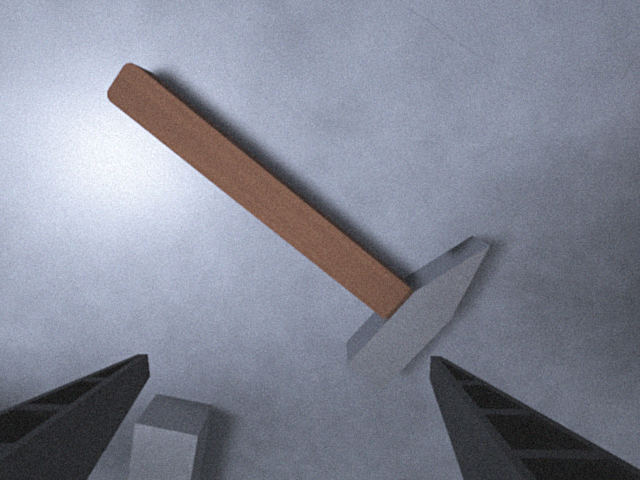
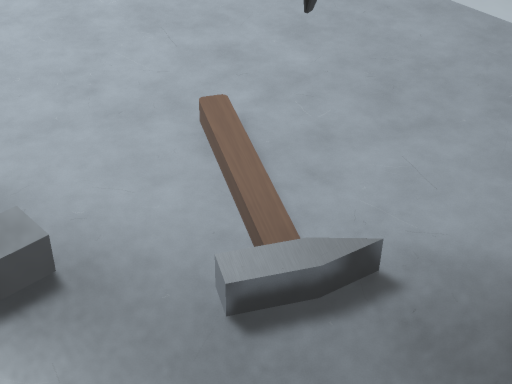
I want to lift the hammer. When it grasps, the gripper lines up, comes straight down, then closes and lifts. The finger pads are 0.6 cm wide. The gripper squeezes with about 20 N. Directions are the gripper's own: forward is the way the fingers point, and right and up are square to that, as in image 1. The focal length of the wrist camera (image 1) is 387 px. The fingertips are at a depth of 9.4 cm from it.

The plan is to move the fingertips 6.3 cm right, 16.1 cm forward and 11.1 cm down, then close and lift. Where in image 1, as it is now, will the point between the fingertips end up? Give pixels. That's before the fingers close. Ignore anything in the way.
[404, 388]

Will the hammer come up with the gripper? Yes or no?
No

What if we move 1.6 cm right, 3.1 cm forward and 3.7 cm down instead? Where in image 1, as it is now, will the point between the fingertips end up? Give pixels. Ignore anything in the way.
[347, 419]

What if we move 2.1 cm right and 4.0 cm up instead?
[381, 202]

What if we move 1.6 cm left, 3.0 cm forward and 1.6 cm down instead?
[250, 363]

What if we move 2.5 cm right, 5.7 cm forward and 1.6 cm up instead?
[369, 247]

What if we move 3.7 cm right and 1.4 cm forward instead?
[429, 340]

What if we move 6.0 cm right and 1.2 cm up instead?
[545, 320]
